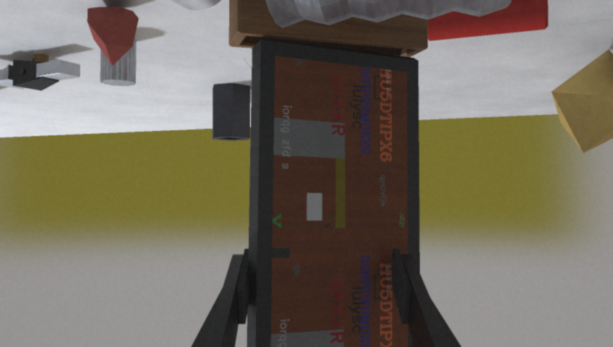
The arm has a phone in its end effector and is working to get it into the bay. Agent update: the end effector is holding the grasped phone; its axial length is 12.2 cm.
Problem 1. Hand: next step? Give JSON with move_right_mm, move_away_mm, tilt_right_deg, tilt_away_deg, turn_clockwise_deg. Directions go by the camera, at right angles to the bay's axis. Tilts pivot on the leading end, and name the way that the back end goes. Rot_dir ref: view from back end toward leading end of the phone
{"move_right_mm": -2.5, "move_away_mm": 1.0, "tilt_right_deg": 0, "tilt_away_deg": 3, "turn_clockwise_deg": -5}
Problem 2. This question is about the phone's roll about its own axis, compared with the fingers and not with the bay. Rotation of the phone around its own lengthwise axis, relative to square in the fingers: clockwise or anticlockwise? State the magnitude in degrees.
22 degrees clockwise
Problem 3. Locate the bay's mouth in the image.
[329, 47]
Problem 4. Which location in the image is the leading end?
[338, 51]
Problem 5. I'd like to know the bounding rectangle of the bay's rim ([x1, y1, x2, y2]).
[241, 36, 414, 57]
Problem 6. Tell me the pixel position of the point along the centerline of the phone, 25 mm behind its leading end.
[337, 136]
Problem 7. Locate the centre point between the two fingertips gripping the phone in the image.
[321, 264]
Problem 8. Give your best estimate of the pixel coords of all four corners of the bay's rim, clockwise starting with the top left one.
[247, 36], [414, 50], [400, 57], [241, 44]
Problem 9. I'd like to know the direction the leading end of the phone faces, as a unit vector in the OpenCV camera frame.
[0.01, -1.00, 0.08]
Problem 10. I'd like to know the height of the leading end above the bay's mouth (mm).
1.3
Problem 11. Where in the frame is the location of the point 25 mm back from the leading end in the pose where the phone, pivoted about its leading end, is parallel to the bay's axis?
[338, 136]
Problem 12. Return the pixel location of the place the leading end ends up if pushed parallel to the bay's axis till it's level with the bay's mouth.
[338, 46]
